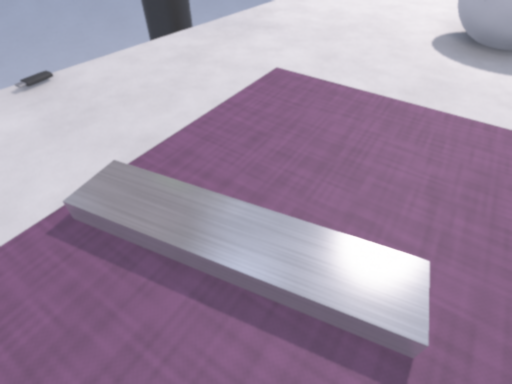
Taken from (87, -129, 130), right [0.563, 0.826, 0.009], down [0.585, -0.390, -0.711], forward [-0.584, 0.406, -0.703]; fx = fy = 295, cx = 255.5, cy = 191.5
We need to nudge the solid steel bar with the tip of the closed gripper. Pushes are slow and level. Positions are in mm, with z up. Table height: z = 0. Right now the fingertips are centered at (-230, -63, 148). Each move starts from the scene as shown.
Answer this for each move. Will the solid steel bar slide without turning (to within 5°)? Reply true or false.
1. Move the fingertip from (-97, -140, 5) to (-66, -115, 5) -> true
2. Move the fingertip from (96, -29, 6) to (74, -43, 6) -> true
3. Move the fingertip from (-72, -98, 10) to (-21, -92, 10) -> false
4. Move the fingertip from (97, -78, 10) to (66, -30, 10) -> false
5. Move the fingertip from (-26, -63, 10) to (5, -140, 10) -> false
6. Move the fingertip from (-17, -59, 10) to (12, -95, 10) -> true
